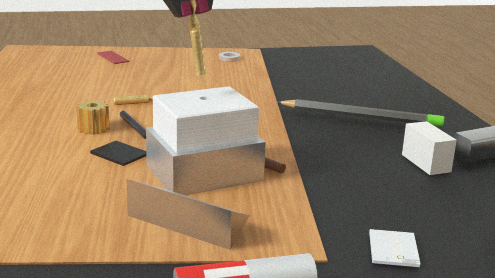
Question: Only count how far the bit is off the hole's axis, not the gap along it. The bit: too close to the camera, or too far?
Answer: Too far
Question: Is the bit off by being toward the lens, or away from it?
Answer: Away from the lens, 4.7 mm.
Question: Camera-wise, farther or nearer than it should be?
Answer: Farther
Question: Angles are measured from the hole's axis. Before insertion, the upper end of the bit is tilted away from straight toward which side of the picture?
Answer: Left
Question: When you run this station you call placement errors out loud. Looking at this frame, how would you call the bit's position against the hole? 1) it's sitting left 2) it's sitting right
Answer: 1
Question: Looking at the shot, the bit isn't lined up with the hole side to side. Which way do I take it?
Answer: Right
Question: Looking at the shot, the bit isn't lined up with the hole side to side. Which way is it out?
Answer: Left
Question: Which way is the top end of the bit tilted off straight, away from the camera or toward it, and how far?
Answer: Away from the camera, 4 degrees
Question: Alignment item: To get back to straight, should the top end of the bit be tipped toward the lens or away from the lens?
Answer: The top end should be tipped 4° toward the lens.
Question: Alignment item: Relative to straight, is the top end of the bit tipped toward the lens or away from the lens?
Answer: The top end is tipped 4° away from the lens.
